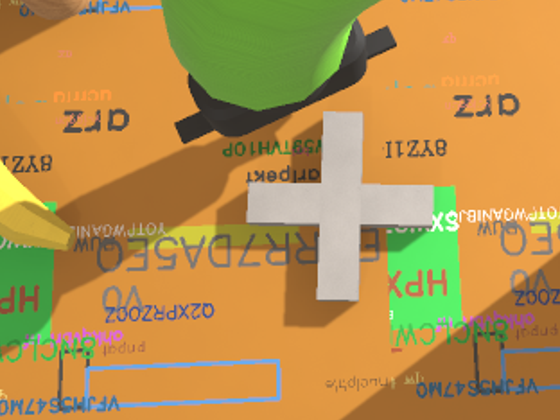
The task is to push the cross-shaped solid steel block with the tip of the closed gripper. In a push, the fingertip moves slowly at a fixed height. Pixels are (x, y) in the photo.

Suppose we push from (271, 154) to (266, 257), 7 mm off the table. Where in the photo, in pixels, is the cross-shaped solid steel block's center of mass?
(341, 205)

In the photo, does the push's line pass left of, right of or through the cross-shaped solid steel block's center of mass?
Left of it

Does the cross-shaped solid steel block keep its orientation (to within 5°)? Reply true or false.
false
